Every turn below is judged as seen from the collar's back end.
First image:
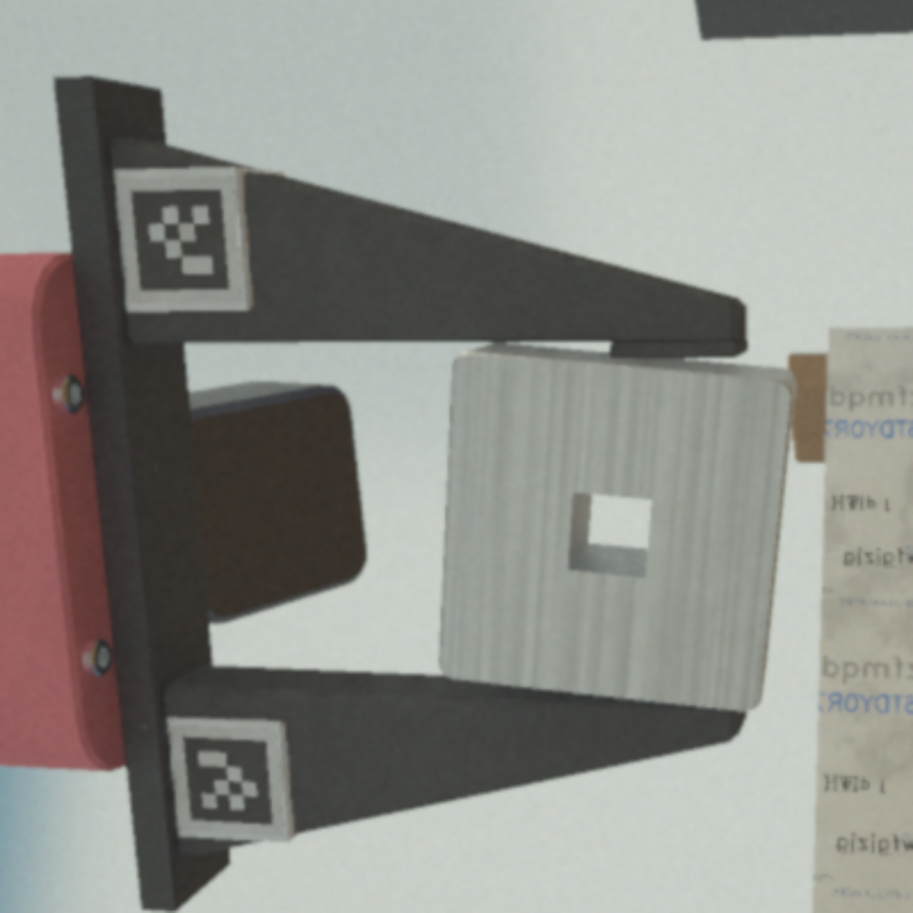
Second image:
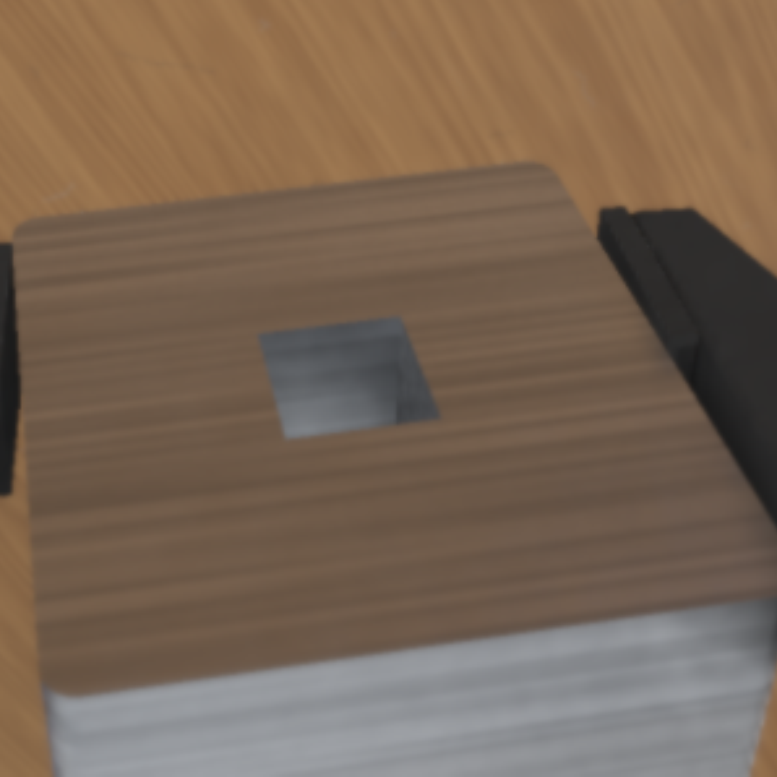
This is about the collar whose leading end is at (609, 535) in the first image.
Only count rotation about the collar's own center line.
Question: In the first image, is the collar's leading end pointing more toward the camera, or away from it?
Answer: toward
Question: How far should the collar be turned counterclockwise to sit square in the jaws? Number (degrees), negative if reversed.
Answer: -5
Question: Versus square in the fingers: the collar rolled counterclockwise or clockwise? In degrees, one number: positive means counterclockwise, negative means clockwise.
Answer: 5
